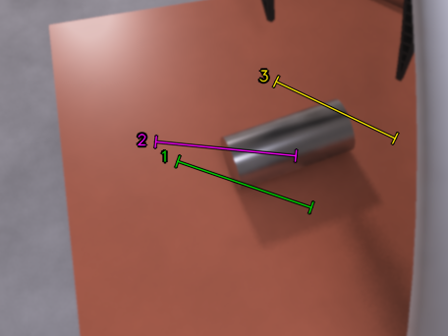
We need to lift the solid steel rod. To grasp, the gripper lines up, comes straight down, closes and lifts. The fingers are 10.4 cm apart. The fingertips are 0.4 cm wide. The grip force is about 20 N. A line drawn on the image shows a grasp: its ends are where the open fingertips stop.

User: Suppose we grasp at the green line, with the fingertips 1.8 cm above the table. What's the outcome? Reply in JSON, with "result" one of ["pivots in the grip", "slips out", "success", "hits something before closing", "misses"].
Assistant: {"result": "slips out"}
